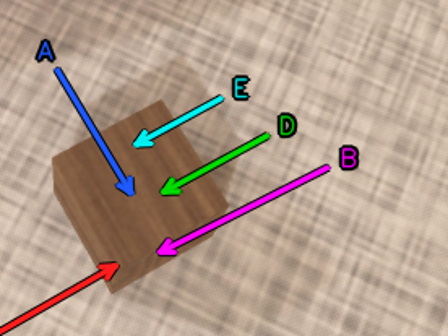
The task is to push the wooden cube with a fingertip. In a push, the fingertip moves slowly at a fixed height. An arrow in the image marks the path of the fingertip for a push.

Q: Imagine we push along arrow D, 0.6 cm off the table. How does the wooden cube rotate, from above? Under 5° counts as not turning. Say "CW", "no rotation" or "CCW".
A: no rotation
